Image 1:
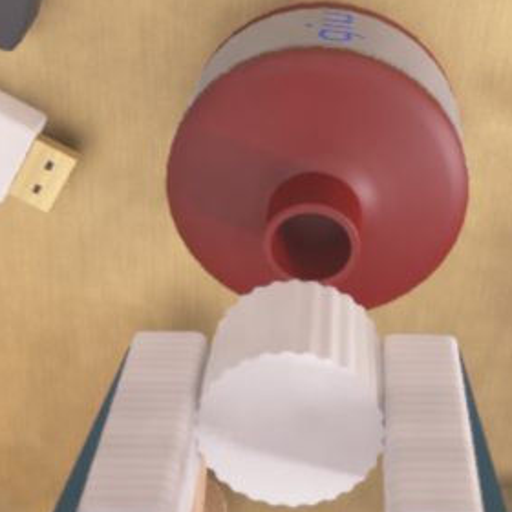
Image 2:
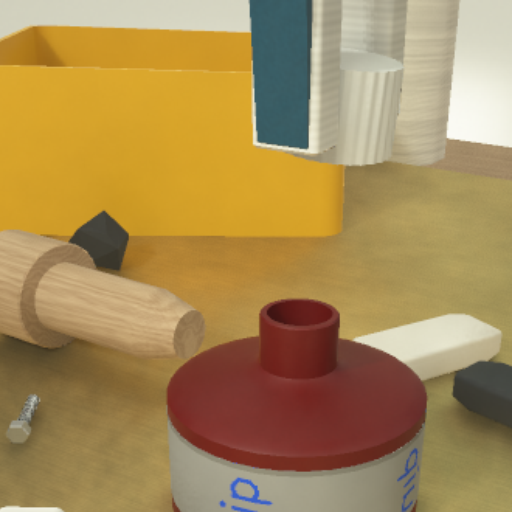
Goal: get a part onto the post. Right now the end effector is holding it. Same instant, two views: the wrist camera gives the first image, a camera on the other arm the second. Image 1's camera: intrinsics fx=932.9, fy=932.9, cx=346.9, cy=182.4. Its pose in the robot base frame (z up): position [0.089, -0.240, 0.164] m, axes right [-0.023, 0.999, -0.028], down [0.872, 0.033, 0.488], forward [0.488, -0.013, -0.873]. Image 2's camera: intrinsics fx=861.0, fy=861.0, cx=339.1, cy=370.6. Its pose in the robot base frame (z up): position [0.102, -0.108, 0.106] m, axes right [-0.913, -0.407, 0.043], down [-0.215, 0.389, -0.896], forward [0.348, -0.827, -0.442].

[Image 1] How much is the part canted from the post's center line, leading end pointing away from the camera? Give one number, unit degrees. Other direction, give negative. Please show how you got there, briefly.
If it were straight, the part would be seen about 40° from end-on
It's seen about 34° from end-on
Its tail end leans 40 - 34 = 6° towards the camera, so its leading end points away from the camera
Answer: 6
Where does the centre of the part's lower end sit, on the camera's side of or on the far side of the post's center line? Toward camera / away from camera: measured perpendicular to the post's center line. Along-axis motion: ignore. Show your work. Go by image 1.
Image 1: leading end at (297, 353), post at (310, 247)
Image 2: leading end at (332, 147), post at (299, 312)
Let g be the gap along the axis, d the offset away from image 1's camera, and s the offset to the right in image 1
s ≈ -0.2 mm
In image 1 it looks 13.1 mm out along the axis: 0.55 g + 0.83 d = 13.1
In image 2 it looks 28.9 mm out along the axis: 0.92 g + 0.2 d - 0.33 s = 28.9
Solving: g = 32.6 mm, d = -5.8 mm
Answer: camera's side
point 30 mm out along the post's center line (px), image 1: (296, 375)
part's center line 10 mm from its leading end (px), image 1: (292, 403)
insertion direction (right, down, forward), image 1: [0.03, -0.49, 0.87]
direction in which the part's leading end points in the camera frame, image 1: [0.00, -0.41, 0.91]
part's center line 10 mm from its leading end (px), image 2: (339, 88)
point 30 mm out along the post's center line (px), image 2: (303, 156)
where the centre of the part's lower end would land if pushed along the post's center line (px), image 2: (325, 318)
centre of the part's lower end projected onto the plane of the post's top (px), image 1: (312, 217)
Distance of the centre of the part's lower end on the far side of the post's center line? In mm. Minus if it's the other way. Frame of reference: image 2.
-2.6
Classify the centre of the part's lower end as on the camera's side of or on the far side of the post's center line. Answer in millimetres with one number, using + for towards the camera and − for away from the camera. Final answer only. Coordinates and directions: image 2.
2.6
